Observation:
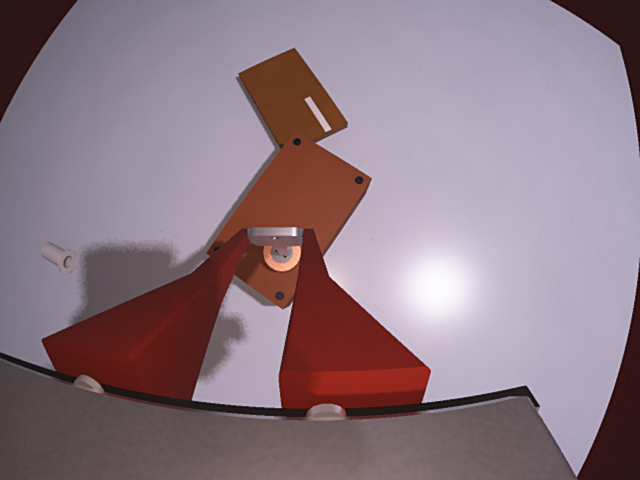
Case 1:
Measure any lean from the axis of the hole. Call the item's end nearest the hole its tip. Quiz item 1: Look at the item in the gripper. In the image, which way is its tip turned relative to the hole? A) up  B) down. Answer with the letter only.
B
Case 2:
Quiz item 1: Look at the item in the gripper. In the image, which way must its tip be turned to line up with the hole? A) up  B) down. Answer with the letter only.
A
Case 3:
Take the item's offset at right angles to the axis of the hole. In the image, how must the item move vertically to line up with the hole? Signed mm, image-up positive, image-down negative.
+1.1 mm
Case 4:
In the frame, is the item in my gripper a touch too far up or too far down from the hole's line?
down
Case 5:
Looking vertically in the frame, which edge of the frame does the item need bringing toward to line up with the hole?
The top edge
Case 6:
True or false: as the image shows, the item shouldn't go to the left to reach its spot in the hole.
False
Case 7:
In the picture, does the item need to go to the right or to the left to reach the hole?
It needs to go to the left.
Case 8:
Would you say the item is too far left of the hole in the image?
No
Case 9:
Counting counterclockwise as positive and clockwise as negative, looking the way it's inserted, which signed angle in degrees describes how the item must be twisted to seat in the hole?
-34°
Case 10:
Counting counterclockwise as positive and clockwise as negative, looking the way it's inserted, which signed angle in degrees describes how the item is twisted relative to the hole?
34°
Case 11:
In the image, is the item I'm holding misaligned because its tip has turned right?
No
